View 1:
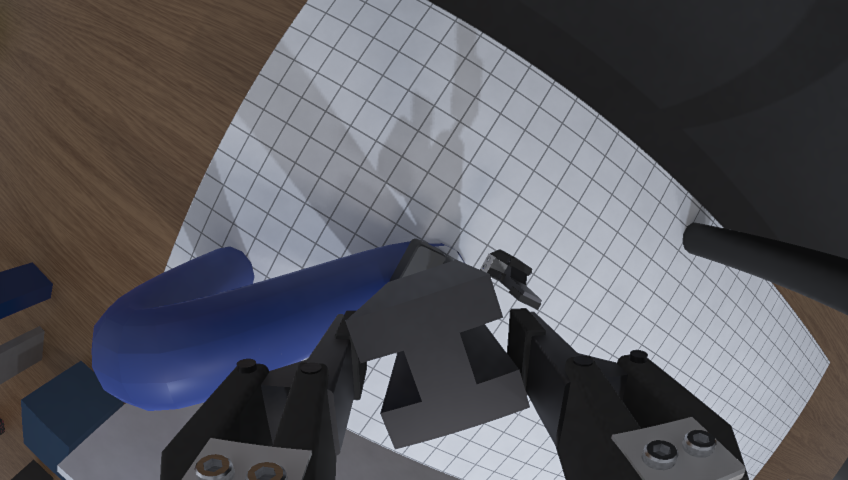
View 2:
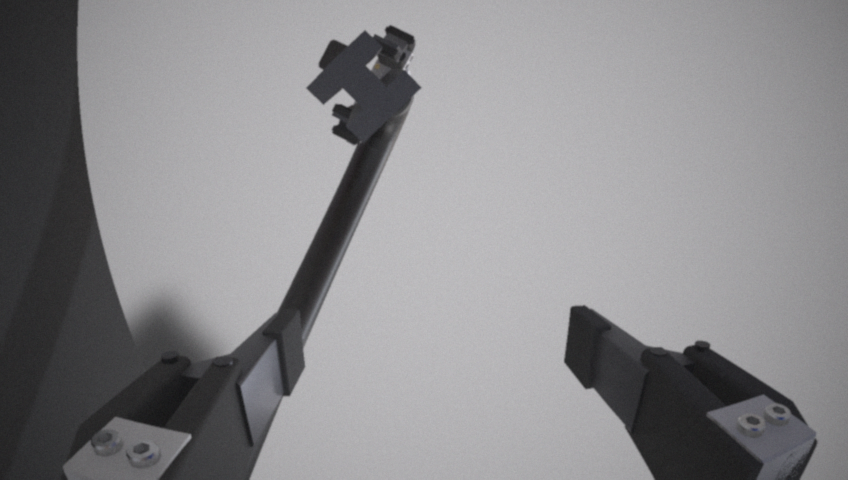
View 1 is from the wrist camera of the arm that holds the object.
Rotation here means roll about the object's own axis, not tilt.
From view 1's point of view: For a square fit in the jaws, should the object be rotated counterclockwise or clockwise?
clockwise
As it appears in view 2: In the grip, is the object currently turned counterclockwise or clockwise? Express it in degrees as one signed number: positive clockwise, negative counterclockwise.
18.1
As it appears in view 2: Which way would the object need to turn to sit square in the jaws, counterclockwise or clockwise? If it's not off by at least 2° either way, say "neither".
counterclockwise
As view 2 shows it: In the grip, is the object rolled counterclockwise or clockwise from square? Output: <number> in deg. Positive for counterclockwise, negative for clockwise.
-18.1
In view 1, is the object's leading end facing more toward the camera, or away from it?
away
